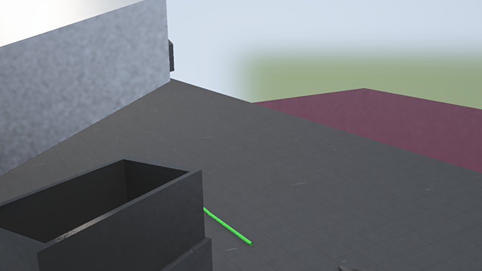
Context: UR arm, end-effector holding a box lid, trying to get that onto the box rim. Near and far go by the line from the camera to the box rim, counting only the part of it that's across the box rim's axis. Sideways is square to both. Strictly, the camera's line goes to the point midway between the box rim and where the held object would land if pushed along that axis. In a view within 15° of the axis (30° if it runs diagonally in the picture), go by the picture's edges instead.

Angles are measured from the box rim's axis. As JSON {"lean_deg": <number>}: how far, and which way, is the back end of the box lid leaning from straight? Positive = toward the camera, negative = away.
{"lean_deg": 16}

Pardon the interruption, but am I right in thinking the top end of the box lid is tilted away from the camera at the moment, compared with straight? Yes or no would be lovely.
No

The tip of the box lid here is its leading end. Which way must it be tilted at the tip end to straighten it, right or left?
left

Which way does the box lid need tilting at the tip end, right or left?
Left

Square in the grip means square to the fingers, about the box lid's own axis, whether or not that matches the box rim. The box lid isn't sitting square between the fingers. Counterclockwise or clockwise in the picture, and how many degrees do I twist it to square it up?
Clockwise, 18°

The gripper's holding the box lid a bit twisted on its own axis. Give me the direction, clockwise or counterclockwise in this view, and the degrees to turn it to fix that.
Clockwise, 18°

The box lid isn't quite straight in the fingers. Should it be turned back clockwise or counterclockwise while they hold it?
It should be turned back clockwise, 18 degrees.

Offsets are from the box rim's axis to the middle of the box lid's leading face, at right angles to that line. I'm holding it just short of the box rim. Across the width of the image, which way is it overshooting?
To the left.

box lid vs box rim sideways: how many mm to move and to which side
7.8 mm, right

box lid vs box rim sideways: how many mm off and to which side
7.8 mm, left

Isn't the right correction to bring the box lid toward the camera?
Yes
